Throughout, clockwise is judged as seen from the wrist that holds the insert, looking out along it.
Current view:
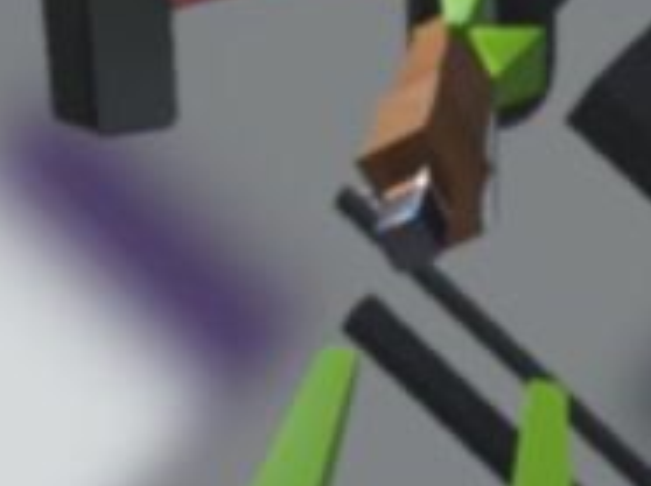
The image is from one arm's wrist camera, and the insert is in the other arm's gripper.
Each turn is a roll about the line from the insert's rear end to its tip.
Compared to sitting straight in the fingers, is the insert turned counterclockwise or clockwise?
clockwise
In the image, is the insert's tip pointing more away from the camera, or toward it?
toward
